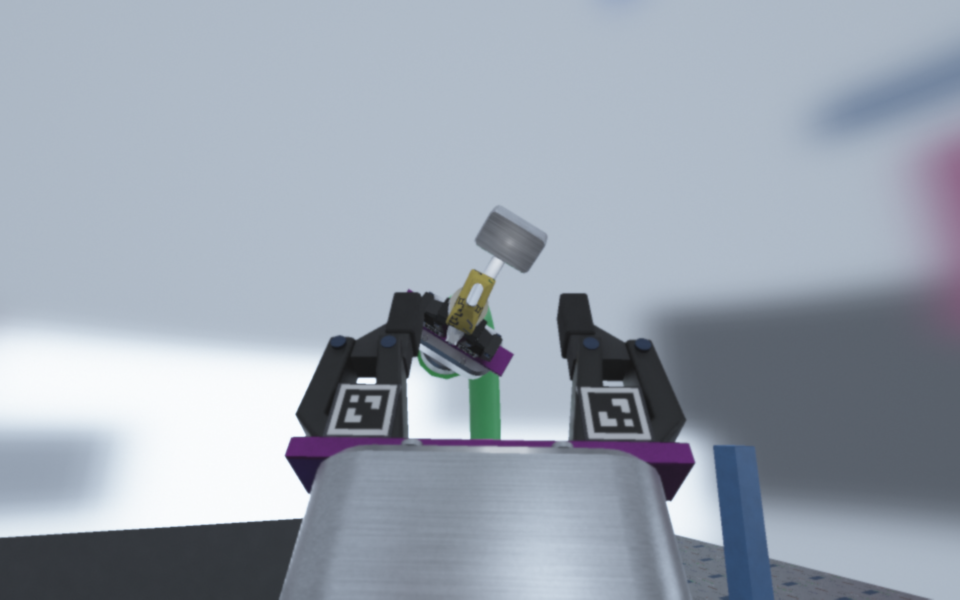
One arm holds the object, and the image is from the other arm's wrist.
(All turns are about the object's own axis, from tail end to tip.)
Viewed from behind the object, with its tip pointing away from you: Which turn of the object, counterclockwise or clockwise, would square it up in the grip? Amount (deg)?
Counterclockwise, 7°
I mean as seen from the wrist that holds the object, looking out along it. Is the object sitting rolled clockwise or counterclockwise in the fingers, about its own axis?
Clockwise
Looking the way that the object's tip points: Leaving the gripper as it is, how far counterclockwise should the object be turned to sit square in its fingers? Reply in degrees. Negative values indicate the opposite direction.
7
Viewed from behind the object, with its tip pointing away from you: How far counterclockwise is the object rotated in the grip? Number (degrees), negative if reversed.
-7
